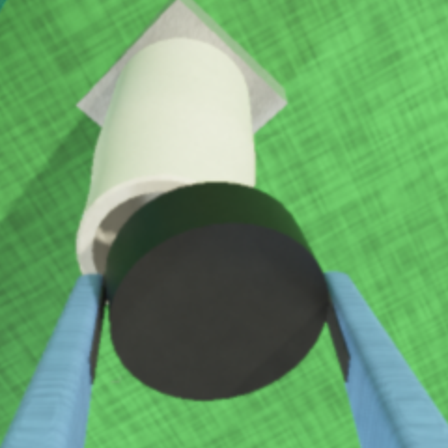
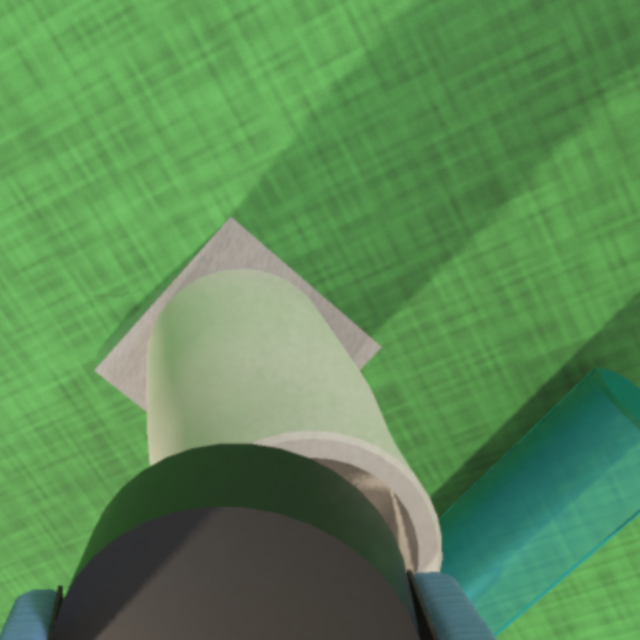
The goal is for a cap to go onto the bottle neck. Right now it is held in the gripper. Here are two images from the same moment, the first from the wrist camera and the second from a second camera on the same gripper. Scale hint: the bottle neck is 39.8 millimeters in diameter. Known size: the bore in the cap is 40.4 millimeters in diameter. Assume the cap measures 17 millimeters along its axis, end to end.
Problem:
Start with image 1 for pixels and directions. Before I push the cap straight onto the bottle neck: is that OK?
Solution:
Not yet. Swing the cap's rear end 10° left, pivoting on its leading end. Move the cap 9.3 mm left and 0.6 mm away from the camera. Then guide it straight on.
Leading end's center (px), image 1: (206, 269)
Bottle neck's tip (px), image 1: (165, 255)
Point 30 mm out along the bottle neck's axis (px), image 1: (155, 345)
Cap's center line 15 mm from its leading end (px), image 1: (219, 313)
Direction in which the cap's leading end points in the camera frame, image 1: [-0.14, -0.49, 0.86]
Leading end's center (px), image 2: (243, 592)
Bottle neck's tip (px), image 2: (305, 564)
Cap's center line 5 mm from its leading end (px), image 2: (240, 615)
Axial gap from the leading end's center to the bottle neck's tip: 5.3 mm
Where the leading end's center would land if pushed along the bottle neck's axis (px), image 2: (239, 570)
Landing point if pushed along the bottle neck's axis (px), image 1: (207, 256)
